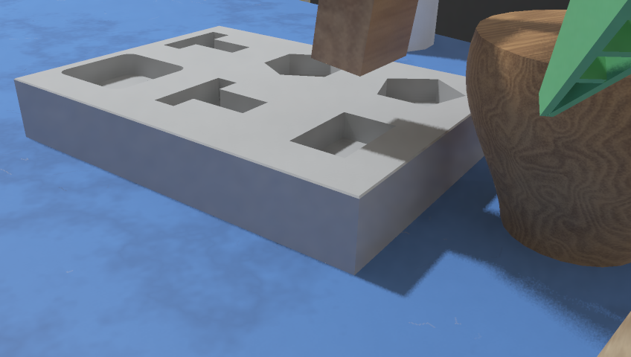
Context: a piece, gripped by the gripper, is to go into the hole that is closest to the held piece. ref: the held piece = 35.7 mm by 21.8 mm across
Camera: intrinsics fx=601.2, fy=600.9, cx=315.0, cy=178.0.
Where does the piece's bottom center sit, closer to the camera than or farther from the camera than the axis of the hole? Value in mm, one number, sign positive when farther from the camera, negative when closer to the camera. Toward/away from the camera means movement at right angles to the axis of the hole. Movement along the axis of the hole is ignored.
7.4

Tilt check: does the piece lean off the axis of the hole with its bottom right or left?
Left

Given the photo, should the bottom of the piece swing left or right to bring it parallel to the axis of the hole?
Right

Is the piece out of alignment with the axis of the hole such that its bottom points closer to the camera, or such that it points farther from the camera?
Farther

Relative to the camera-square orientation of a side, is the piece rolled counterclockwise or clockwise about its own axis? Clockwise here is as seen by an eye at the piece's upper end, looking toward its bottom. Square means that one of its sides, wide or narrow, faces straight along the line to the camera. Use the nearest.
Clockwise

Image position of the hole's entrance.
(344, 133)

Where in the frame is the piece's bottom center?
(360, 57)

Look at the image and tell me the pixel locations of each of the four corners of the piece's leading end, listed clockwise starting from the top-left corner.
(310, 58), (360, 40), (406, 55), (360, 76)

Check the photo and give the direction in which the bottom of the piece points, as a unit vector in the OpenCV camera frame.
[-0.13, 0.85, 0.51]

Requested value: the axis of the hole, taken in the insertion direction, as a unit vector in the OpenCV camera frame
[-0.02, 0.89, 0.46]

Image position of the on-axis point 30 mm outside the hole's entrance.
(348, 59)

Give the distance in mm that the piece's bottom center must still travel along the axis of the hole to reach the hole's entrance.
29.0 mm

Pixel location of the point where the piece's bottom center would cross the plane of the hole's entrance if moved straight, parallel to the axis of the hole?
(356, 126)
